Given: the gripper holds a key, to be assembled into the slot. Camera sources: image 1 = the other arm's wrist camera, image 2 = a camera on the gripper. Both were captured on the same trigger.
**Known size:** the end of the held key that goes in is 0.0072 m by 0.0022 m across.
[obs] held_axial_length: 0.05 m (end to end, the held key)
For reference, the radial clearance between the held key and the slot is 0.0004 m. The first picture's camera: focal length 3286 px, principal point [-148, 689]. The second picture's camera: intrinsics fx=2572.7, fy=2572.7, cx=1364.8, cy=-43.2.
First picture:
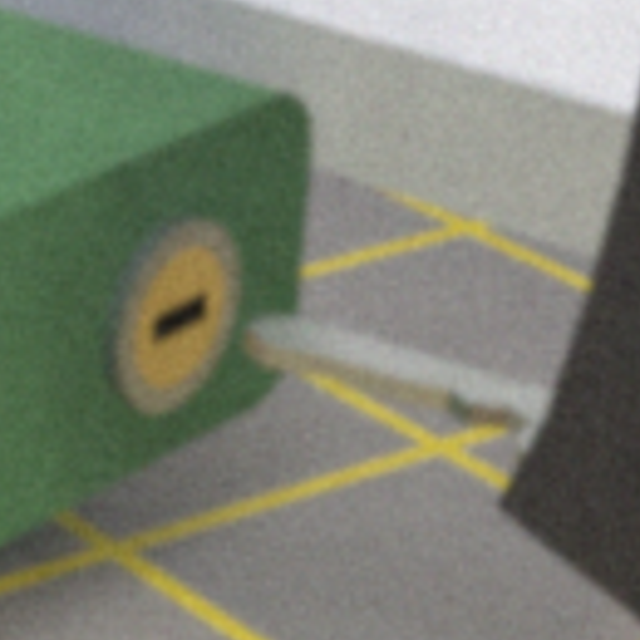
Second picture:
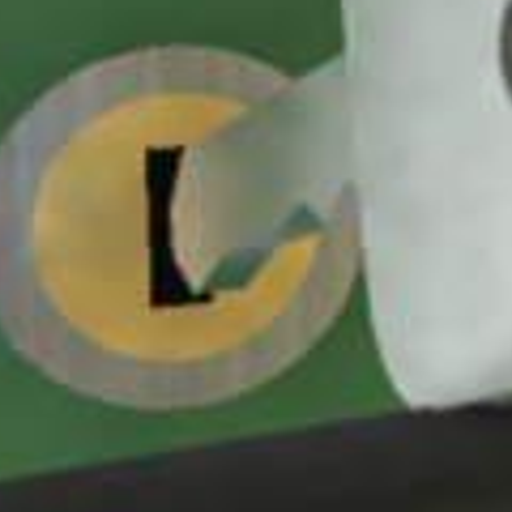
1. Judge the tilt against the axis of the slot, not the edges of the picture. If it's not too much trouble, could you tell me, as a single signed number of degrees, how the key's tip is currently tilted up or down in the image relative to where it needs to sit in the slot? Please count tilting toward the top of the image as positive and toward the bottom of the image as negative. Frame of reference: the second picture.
-9.4°
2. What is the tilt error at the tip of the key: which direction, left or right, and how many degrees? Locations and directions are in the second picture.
Left, 1.6°
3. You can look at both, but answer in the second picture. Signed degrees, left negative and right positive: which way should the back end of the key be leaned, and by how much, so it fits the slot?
-1.6°
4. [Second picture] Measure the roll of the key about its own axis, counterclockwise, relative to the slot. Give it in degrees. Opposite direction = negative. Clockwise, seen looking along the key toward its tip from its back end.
0.0
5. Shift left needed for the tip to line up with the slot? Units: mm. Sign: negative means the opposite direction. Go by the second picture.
-1
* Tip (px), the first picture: [250, 333]
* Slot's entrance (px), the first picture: [179, 317]
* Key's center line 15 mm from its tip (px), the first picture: [405, 380]
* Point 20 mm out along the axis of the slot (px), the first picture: [364, 383]
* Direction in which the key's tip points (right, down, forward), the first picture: [-0.84, -0.32, 0.44]
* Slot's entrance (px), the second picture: [179, 226]
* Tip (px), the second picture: [197, 232]
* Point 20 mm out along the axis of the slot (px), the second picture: [287, 239]
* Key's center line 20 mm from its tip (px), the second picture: [330, 166]
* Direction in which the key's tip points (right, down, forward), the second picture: [-0.62, 0.22, 0.76]
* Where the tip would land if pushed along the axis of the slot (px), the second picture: [159, 227]
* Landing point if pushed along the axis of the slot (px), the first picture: [180, 308]
